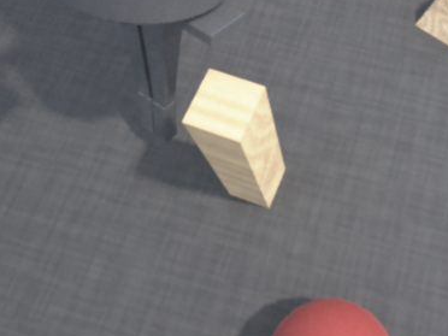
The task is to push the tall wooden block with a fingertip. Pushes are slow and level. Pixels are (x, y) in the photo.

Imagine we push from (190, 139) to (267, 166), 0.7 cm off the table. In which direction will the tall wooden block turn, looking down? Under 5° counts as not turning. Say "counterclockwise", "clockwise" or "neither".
clockwise
